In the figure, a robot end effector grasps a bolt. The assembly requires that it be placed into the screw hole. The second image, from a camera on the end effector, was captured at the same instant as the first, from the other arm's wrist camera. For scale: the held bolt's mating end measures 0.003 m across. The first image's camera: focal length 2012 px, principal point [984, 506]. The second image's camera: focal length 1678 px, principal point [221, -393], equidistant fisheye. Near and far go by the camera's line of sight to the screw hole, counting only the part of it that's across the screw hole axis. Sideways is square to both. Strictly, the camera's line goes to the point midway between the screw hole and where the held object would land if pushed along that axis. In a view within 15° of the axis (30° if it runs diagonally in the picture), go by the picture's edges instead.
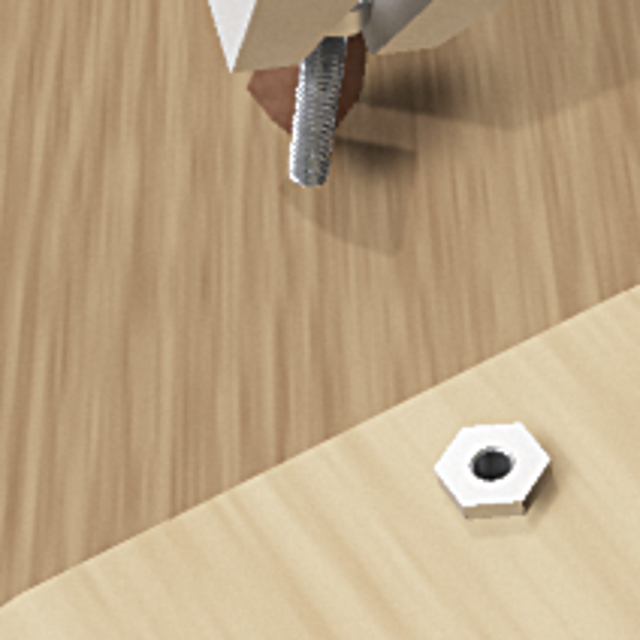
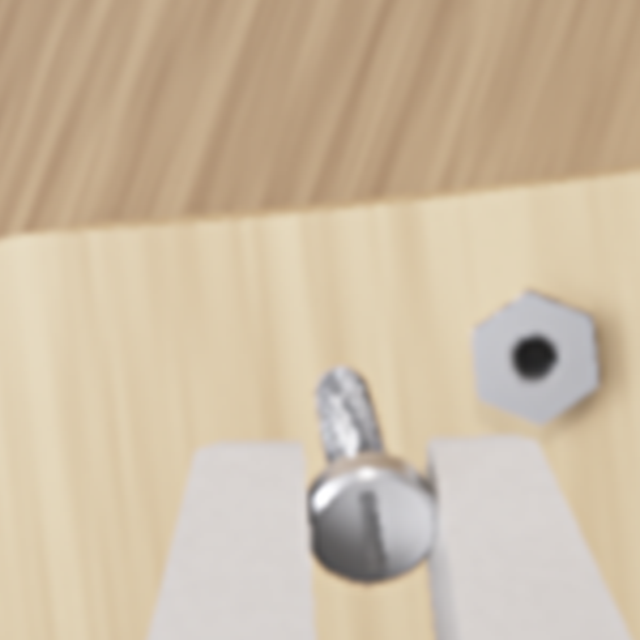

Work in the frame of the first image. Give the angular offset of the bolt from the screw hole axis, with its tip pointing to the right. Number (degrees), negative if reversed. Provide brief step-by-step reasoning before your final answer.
Tip at [308, 173]
10 mm back along its center line: [320, 80]
If it were straight, that would be at [279, 73]
The difference has a component of 37.9 px to the right
At about 14.16 px/mm, that's 37.9 / 14.16 = 2.7 mm
Its rear end leans asin(2.7 / 10) = 16° that way, so its tip points to the left
Final answer: -16
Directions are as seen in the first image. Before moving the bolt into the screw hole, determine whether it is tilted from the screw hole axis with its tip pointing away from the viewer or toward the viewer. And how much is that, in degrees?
6° away
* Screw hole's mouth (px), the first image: [492, 463]
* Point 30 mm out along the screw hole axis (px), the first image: [440, 233]
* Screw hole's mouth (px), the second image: [534, 359]
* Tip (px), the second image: [341, 390]
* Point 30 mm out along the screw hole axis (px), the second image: [501, 434]
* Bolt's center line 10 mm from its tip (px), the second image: [355, 454]
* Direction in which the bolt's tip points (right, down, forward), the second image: [0.00, 0.14, 0.99]
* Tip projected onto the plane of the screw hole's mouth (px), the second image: [427, 311]
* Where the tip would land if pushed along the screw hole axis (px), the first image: [394, 470]
